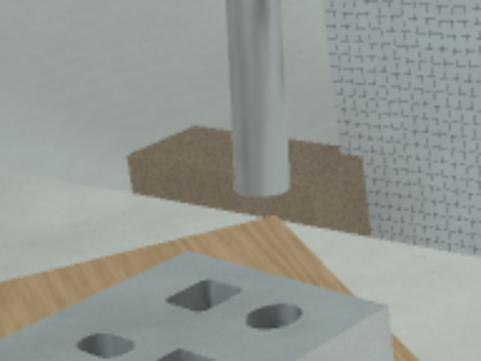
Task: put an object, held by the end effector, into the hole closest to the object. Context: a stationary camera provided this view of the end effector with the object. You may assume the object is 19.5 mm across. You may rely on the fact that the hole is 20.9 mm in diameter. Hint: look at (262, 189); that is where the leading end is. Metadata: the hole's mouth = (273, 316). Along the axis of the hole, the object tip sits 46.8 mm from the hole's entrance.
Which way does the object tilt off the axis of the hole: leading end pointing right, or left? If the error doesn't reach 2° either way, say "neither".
left
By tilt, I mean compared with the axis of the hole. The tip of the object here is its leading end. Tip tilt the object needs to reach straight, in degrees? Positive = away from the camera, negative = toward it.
+3°
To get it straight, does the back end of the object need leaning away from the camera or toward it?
Toward the camera
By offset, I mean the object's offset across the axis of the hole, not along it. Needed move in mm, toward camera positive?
6 mm
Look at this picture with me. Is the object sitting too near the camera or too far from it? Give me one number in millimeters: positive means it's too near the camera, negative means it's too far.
-6 mm
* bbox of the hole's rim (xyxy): [244, 303, 302, 329]
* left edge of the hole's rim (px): (244, 321)
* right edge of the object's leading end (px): (289, 187)
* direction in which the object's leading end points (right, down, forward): [0.01, 0.98, 0.20]
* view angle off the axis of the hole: 65°
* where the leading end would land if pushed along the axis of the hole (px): (278, 308)
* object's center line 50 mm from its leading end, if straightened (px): (244, 55)
